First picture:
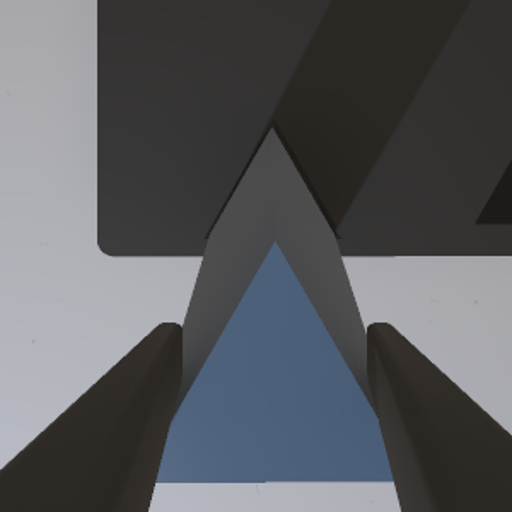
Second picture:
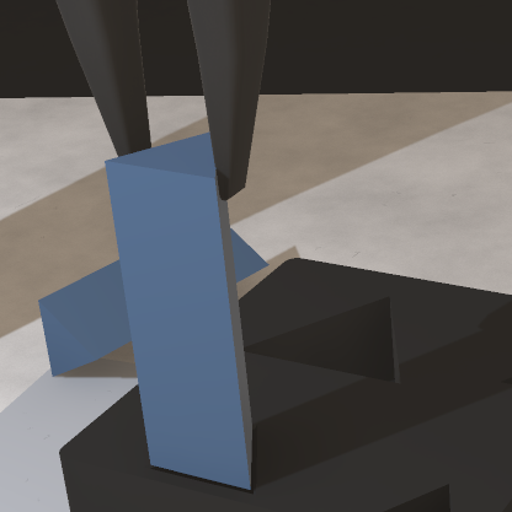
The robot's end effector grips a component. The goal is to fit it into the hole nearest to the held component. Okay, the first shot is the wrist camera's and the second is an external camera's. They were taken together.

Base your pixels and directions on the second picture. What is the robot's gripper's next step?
It's lined up and straight, so push it straight in.
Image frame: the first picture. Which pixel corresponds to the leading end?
(272, 198)
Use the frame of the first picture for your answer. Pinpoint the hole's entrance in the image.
(273, 198)
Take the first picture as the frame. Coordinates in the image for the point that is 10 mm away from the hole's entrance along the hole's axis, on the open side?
(273, 207)
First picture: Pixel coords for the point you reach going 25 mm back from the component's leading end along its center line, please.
(272, 221)
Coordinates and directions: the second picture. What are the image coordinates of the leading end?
(217, 459)
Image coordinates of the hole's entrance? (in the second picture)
(218, 460)
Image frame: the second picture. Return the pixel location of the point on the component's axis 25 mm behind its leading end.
(210, 398)
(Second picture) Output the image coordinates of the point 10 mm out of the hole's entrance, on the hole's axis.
(215, 436)
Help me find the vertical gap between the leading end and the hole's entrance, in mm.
0.3
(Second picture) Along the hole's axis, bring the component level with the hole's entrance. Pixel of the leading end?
(218, 460)
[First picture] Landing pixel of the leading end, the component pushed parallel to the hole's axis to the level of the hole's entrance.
(272, 198)
